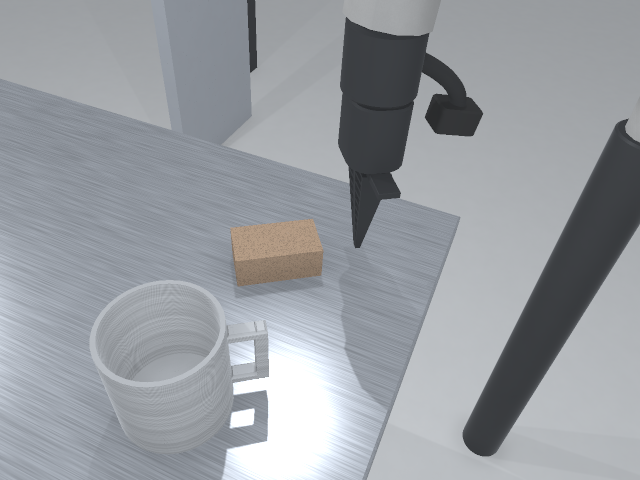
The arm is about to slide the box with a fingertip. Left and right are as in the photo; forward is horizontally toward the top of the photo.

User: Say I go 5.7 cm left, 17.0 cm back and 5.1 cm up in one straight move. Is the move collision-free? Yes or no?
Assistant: Yes
